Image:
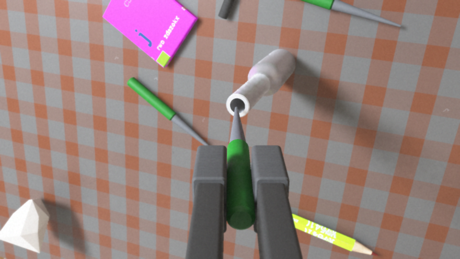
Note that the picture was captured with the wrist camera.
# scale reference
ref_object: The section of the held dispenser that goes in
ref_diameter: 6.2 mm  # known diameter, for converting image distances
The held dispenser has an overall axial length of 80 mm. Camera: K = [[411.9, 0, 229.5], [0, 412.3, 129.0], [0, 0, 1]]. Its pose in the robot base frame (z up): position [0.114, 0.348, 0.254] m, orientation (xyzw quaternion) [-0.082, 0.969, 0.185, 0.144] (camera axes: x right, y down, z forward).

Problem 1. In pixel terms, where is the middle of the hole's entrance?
(237, 105)

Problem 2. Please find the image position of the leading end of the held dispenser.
(236, 108)

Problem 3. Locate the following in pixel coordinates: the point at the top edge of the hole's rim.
(237, 98)

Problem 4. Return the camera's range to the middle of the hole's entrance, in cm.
17.6 cm

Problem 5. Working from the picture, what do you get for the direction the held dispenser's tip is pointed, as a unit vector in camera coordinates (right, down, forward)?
[0.00, -0.39, 0.92]

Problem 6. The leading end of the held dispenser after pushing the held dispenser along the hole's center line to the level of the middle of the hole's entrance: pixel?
(237, 107)

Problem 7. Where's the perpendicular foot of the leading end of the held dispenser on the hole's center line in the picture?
(236, 106)

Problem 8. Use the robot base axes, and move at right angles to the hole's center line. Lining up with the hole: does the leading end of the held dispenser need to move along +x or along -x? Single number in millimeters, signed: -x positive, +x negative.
0.0

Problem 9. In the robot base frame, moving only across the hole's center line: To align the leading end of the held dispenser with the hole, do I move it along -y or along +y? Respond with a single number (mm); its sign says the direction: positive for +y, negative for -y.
-0.6

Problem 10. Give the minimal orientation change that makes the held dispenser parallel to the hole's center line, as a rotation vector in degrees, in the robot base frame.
[1, 18, 0]

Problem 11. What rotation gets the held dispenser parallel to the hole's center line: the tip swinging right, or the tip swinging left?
Right

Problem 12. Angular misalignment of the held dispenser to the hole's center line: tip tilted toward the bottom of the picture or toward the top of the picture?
Up

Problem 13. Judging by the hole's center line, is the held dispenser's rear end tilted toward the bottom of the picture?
Yes

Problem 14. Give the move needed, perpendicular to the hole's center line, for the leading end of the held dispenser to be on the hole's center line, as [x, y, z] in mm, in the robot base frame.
[0.0, -0.6, 0.0]

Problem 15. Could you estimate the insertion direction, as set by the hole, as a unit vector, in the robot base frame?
[0.00, 0.00, -1.00]
